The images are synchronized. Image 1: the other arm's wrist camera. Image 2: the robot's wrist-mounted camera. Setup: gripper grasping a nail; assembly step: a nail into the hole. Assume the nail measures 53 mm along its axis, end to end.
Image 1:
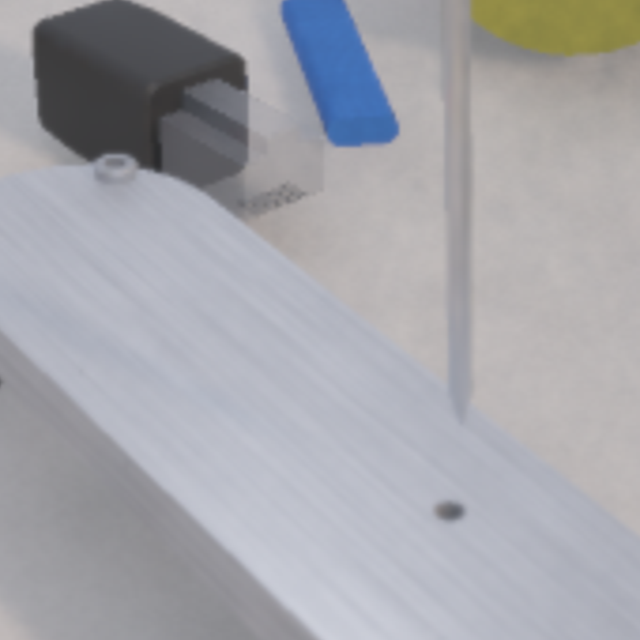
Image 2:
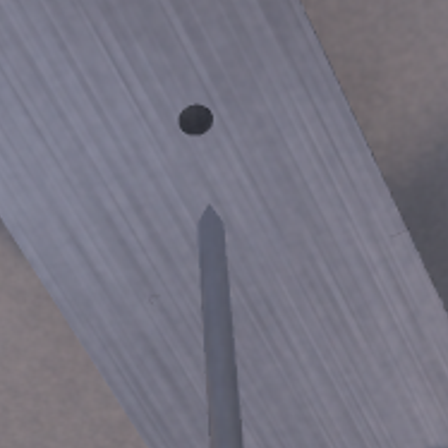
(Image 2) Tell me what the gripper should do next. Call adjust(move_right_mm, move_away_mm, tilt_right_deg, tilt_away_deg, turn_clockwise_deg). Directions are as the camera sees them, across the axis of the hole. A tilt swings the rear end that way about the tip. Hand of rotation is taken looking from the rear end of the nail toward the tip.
adjust(0.2, -2.2, 3, 0, 0)
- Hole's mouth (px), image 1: (449, 511)
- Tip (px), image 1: (461, 423)
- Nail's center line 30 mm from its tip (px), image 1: (456, 42)
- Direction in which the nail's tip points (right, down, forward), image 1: [0.03, 0.72, 0.70]
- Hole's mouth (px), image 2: (195, 120)
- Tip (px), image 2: (209, 206)
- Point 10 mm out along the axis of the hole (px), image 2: (207, 182)
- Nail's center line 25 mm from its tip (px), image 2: (225, 426)
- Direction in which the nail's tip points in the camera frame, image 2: [0.09, -0.54, 0.84]
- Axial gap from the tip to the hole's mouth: 9.5 mm
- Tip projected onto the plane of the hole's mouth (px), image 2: (197, 145)
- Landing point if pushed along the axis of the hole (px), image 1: (456, 526)
